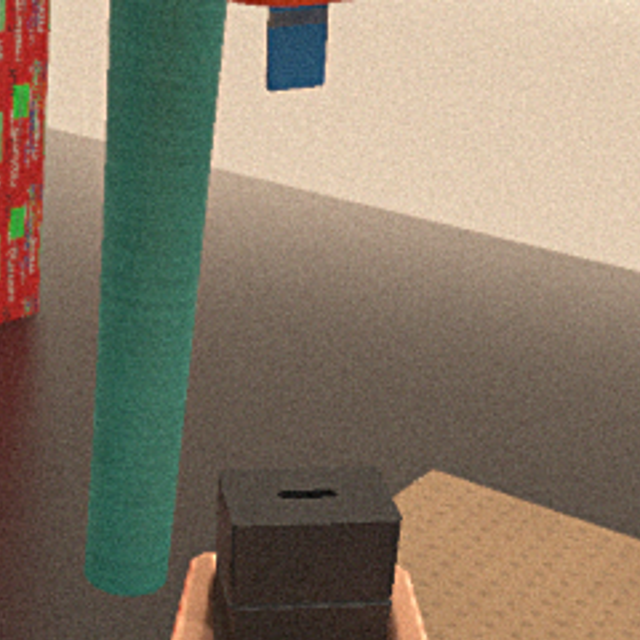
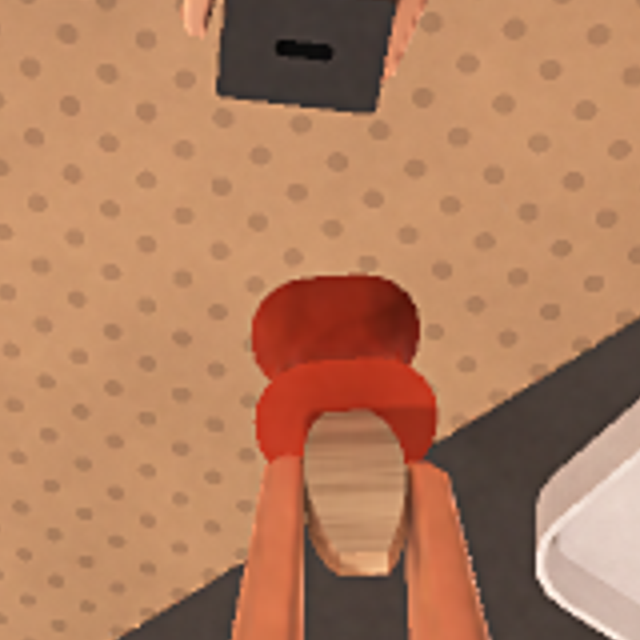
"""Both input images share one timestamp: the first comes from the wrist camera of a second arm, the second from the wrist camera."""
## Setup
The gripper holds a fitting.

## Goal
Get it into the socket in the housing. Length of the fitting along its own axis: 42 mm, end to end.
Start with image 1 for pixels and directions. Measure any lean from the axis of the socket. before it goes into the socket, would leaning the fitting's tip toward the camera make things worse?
no
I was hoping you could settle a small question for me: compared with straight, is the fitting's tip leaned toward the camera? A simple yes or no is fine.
No
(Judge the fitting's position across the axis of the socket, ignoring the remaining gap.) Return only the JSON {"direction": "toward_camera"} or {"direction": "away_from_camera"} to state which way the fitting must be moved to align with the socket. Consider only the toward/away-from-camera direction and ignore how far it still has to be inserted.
{"direction": "toward_camera"}
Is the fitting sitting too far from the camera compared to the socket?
Yes
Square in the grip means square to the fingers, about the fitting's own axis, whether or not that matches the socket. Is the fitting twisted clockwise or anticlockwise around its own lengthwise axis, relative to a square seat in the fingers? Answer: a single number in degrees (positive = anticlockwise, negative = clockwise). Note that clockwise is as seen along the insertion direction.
5
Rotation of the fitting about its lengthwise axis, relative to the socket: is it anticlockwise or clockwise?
anticlockwise
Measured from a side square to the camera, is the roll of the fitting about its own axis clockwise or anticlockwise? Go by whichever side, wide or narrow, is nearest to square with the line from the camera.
anticlockwise
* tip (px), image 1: [295, 87]
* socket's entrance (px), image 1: [307, 494]
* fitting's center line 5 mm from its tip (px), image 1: [297, 26]
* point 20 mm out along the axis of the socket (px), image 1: [321, 304]
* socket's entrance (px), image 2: [304, 50]
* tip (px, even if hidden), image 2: [330, 292]
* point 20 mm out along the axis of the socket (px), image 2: [303, 147]
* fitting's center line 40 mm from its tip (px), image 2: [361, 548]
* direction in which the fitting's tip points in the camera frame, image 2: [0.02, -0.58, 0.81]
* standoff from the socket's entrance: 38.3 mm
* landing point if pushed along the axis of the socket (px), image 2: [328, 87]
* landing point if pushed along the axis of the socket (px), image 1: [272, 478]
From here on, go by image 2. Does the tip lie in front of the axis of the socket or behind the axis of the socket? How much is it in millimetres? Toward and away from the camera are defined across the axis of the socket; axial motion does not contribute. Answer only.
behind, 4.3 mm
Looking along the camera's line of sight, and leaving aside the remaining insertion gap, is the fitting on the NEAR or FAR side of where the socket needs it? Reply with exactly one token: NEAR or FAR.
FAR
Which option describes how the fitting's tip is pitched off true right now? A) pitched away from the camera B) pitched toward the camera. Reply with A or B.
A
